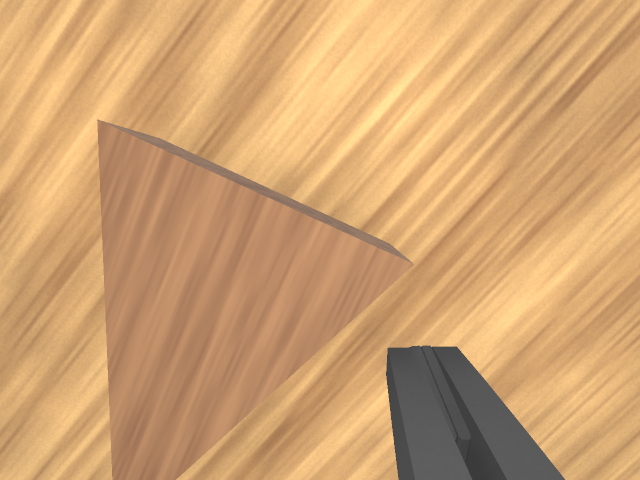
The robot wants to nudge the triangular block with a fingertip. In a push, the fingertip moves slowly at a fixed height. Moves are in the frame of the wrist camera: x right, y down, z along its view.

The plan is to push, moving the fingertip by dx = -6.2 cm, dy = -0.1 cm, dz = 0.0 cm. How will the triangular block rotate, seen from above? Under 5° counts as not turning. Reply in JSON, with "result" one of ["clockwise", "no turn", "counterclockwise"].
{"result": "clockwise"}

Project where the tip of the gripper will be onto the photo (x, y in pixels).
(175, 351)

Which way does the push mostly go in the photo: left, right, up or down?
left

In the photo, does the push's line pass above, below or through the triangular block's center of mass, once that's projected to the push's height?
Below it
